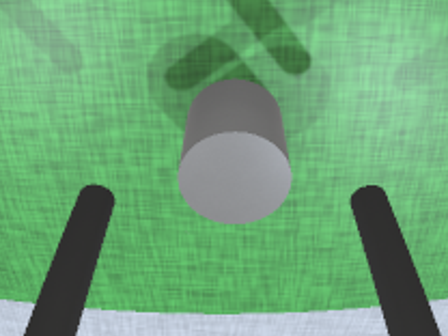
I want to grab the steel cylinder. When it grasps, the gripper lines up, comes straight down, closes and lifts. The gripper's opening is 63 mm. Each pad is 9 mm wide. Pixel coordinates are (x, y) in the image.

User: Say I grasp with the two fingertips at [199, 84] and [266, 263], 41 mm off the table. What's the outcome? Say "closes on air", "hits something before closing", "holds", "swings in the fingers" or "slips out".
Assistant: closes on air
